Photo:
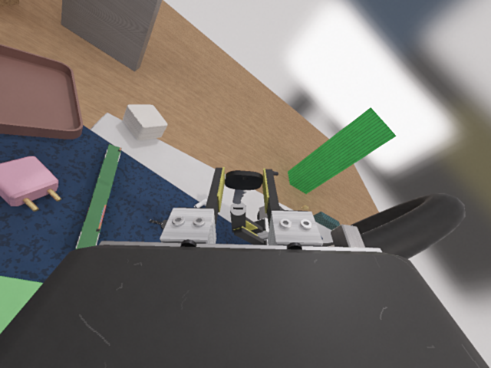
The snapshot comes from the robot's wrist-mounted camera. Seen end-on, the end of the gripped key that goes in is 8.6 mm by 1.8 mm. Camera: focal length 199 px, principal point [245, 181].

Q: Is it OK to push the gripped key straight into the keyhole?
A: Not yet. Tilt the gripped key's rear end 6 degrees left and 18 degrees away from the camera, pivoting on its tip. Move the gripped key 0.5 mm right and 4.1 mm away from the camera. Then push it straight in.
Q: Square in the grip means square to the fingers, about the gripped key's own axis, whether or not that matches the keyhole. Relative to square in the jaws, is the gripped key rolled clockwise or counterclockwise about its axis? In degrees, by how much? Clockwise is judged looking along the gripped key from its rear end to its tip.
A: Unclear from this view: somewhere between 7 degrees clockwise and 23 degrees counterclockwise. I'd look again from closer, or from another side.
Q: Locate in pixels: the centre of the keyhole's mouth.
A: [238, 208]
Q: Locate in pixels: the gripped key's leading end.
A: [237, 203]
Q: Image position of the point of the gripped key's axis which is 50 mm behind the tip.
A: [244, 178]
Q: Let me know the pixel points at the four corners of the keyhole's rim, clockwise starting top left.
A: [233, 207], [243, 207], [243, 209], [233, 209]
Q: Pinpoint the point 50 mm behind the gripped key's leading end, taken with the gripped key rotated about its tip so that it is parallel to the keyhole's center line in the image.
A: [235, 157]
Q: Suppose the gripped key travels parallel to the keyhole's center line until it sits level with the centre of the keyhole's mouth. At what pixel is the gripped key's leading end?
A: [237, 212]
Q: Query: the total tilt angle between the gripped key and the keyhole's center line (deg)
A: 19 degrees
